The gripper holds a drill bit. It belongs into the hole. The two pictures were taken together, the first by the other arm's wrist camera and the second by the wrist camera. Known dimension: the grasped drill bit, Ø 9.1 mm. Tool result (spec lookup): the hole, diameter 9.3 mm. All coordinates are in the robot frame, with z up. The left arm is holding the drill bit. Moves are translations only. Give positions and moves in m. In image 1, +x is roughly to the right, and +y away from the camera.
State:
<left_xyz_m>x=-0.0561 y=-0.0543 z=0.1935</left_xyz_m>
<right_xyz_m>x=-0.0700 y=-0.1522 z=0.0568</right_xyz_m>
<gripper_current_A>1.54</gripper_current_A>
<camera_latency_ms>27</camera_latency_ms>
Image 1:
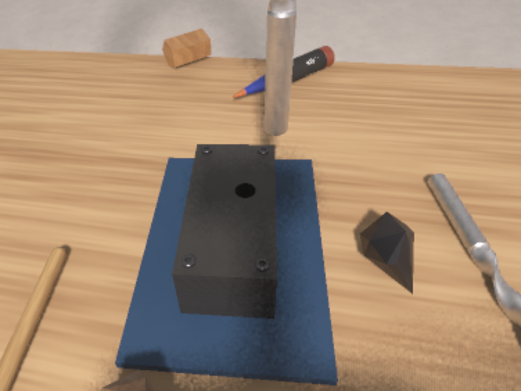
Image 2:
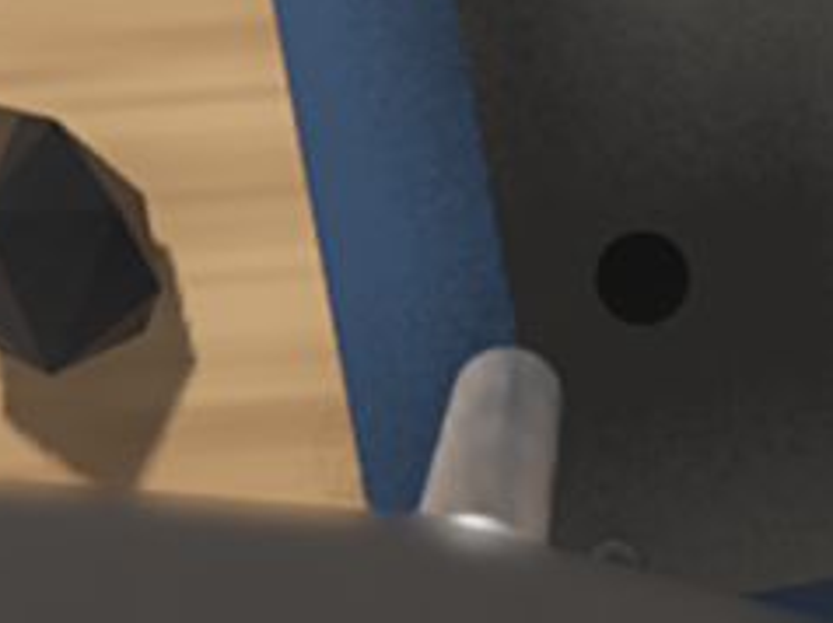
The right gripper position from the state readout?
x=-0.0700 y=-0.1522 z=0.0568
